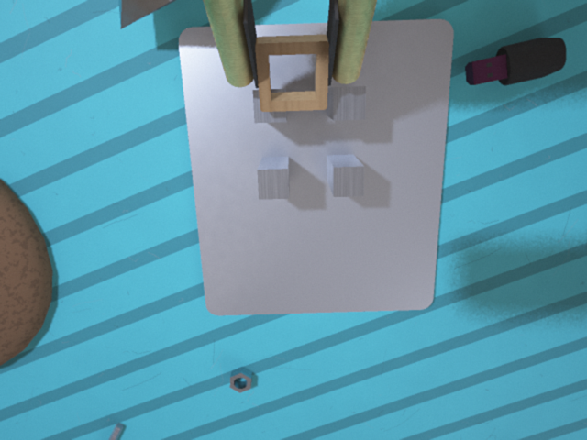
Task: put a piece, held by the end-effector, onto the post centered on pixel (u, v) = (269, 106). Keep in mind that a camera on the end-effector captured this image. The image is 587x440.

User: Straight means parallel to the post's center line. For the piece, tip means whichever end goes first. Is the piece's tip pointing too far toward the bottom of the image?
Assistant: No
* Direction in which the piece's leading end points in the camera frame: [-0.03, -0.66, 0.75]
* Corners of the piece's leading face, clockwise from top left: [255, 36], [327, 33], [325, 100], [261, 103]

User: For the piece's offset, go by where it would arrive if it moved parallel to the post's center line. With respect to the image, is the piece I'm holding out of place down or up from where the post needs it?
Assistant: up

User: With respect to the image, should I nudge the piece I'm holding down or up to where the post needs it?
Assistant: down
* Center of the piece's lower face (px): [292, 70]
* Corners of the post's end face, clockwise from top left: [252, 89], [285, 88], [286, 122], [254, 123]
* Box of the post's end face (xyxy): [252, 88, 286, 123]

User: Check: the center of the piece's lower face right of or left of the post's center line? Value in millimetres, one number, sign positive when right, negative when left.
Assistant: +7.2

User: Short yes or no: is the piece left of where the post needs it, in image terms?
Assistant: No
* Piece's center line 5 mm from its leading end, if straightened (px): [292, 69]

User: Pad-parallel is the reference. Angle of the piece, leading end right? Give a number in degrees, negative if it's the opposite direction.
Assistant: -1
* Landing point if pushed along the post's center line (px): [292, 70]
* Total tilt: 24 degrees
